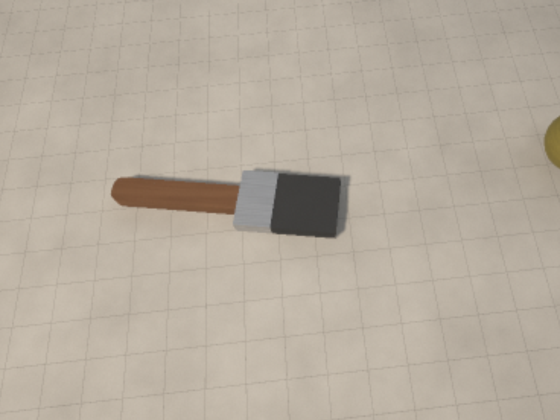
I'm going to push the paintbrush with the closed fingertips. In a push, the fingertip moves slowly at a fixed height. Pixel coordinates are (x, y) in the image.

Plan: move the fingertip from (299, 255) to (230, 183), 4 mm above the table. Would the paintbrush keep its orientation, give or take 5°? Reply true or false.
false
